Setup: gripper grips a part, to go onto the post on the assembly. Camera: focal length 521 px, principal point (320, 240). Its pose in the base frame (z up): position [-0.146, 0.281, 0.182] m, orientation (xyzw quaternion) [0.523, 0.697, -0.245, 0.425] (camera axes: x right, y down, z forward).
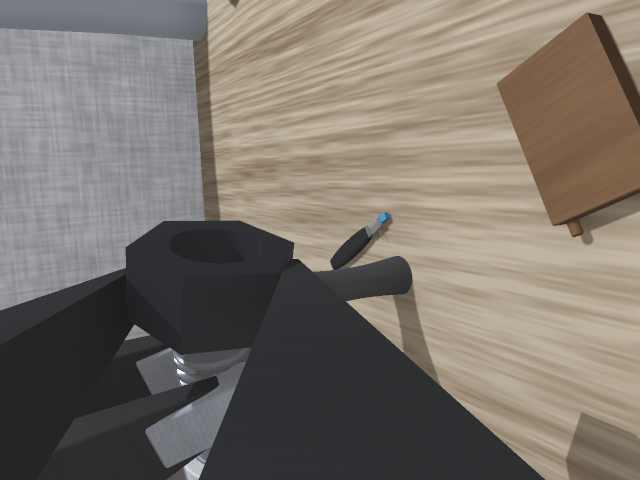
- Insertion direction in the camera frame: [0.05, 0.91, 0.42]
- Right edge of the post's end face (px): (249, 332)

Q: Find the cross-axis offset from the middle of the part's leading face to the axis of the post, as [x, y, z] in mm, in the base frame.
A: [0.0, -3.4, 0.1]
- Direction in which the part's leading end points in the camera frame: [-0.12, 0.93, 0.34]
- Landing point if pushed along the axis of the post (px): (216, 345)
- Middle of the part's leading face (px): (211, 313)
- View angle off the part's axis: 61.2 degrees

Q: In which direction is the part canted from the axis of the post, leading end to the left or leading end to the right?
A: Left

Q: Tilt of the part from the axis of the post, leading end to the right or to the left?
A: Left
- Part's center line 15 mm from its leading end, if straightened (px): (203, 265)

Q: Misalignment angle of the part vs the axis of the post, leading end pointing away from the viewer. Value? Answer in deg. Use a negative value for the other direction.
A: -1.8

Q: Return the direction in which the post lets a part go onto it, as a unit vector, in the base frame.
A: [0.99, 0.00, -0.17]
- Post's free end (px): (212, 339)
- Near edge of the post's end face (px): (215, 362)
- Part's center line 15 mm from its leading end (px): (214, 263)

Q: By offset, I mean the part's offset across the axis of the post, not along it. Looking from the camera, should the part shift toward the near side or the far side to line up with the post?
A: Far side

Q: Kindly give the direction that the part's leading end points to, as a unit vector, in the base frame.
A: [1.00, -0.02, 0.02]

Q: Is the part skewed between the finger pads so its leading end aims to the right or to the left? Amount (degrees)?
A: 9.8 degrees left
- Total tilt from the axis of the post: 10.9 degrees
